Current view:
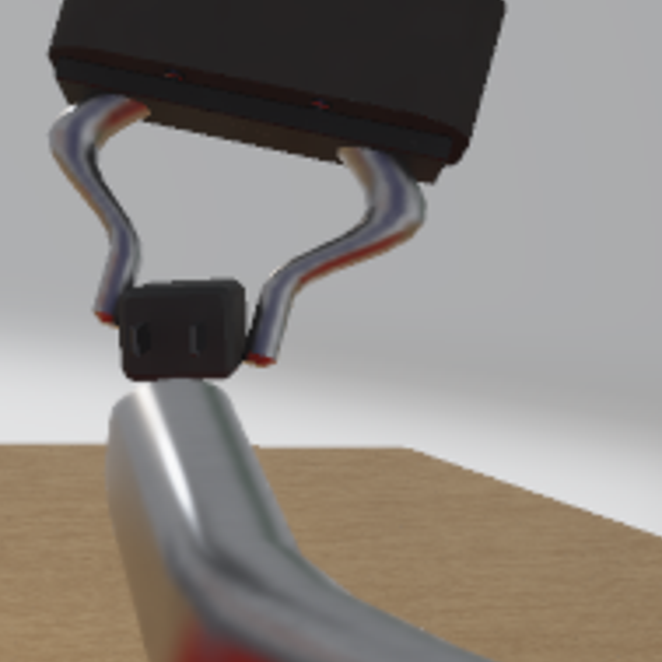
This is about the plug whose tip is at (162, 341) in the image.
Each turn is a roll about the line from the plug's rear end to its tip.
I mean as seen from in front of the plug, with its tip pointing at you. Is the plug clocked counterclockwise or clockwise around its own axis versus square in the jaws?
counterclockwise

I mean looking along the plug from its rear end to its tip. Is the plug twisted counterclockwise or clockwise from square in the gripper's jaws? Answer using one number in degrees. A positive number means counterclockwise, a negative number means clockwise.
-17

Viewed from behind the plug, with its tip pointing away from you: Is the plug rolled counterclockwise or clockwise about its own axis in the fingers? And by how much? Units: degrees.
clockwise, 17°
